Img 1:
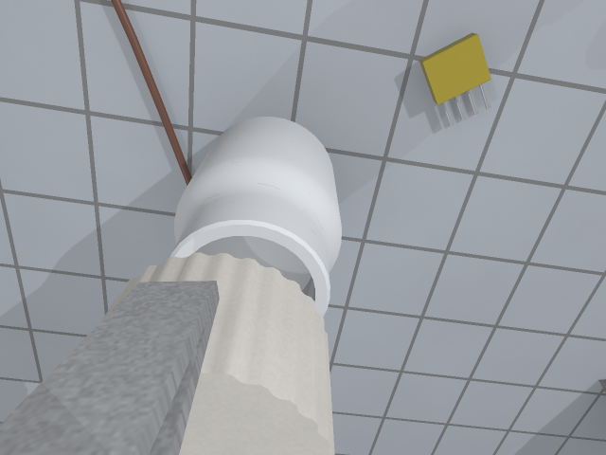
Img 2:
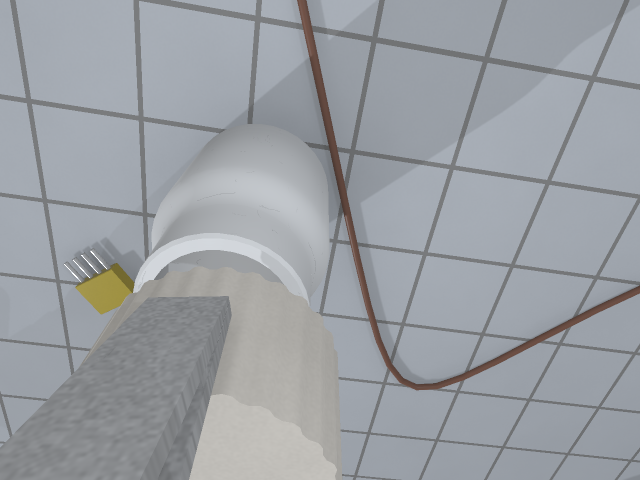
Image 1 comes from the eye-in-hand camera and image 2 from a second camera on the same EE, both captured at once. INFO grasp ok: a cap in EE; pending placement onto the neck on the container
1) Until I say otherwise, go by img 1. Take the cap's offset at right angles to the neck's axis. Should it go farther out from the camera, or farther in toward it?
Farther in toward the camera, 1.2 mm.
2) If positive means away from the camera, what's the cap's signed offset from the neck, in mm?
+1.2 mm
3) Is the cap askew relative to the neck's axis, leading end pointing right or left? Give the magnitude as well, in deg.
0 degrees
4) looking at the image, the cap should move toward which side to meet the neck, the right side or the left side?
the right side
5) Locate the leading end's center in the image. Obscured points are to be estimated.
(220, 343)
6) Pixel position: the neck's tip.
(247, 294)
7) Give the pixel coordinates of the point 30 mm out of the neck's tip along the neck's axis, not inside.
(230, 380)
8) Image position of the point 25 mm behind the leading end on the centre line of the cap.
(196, 438)
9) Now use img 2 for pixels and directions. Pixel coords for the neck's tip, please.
(221, 312)
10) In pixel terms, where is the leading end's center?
(224, 362)
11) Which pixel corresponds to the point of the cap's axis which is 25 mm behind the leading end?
(197, 462)
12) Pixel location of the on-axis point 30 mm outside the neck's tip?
(192, 403)
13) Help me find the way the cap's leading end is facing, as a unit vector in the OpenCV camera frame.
[-0.01, -0.49, 0.87]
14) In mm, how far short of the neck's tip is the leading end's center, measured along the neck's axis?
18.6 mm
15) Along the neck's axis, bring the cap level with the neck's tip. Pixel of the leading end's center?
(237, 311)
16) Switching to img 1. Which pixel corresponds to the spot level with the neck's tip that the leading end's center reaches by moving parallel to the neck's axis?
(232, 295)
